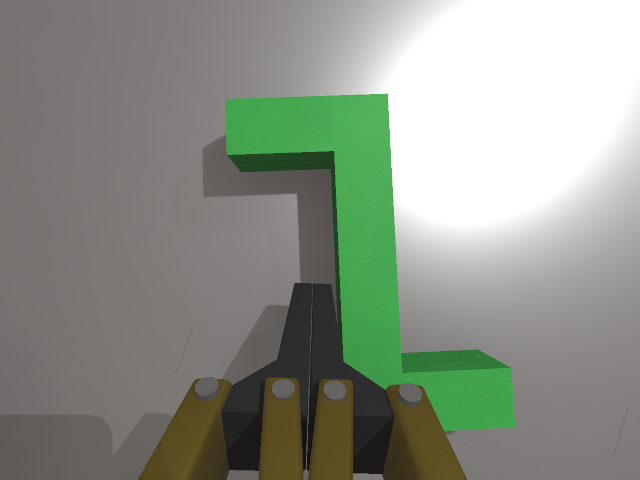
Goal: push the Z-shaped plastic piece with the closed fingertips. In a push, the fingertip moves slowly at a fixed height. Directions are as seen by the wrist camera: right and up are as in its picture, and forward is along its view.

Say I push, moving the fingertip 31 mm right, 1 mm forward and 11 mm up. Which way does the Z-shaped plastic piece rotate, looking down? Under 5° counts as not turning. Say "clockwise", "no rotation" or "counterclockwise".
counterclockwise

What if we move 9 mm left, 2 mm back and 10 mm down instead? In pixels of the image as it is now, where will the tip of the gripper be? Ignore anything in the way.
(283, 344)

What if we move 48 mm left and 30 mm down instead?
(159, 404)

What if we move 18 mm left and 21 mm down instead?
(255, 375)

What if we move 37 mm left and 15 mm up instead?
(194, 261)

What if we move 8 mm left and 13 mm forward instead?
(288, 302)
